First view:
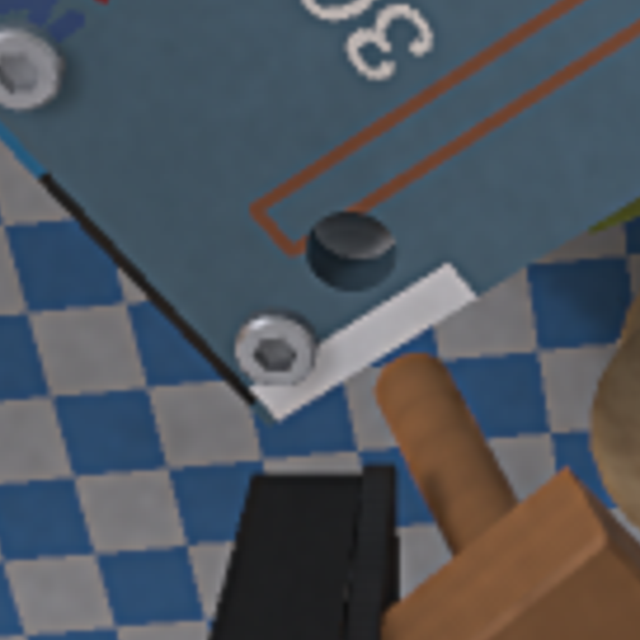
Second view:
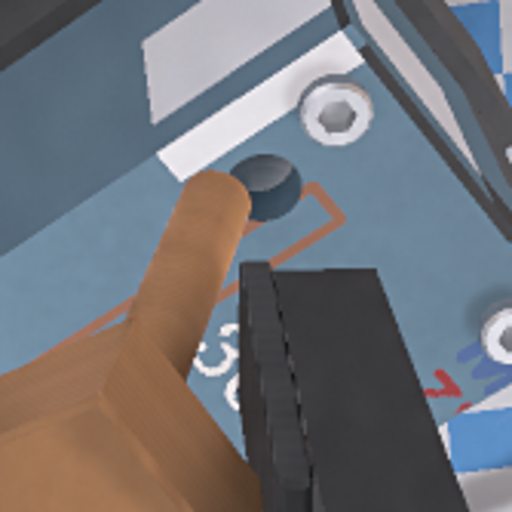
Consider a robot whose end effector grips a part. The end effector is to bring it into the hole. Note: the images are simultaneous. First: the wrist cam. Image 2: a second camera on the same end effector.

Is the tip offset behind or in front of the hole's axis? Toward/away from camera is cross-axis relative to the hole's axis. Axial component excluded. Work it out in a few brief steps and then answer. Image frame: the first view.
The first view: tip at (412, 386), hole at (351, 252)
The second view: tip at (216, 200), hole at (263, 188)
Let g be the gap along the axis, d the offset away from the first view's camera, and s the offset to the right in the first view
s ≈ 5.8 mm
In the first view it looks 8.6 mm out along the axis: 0.51 g + 0.86 d - 0.03 s = 8.6
In the second view it looks 0.2 mm out along the axis: 0.54 g - 0.79 d - 0.3 s = 0.2
Solving: g = 9.9 mm, d = 4.3 mm
So: behind

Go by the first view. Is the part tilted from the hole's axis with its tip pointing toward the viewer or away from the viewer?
away

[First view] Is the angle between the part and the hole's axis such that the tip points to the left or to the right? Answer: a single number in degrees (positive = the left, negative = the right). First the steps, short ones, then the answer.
Tip at (412, 386)
20 mm back along its center line: (491, 539)
If it were straight, that would be at (392, 555)
The difference has a component of 95.8 px to the right
At about 15.49 px/mm, that's 95.8 / 15.49 = 6.2 mm
Its rear end leans asin(6.2 / 20) = 18° that way, so its tip points to the left
So: 18

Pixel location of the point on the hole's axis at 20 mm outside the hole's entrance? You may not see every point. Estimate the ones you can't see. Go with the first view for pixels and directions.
(325, 402)

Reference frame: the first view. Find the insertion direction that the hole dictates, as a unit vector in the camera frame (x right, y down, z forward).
[0.02, -0.57, 0.82]

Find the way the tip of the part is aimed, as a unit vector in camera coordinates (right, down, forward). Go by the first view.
[-0.30, -0.52, 0.80]

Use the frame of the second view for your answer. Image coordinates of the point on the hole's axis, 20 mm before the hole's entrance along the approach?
(295, 331)

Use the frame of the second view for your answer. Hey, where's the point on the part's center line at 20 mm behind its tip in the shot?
(151, 359)

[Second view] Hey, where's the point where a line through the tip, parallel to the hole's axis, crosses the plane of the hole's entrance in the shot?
(205, 136)

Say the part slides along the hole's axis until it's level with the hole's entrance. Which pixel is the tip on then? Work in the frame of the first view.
(421, 314)
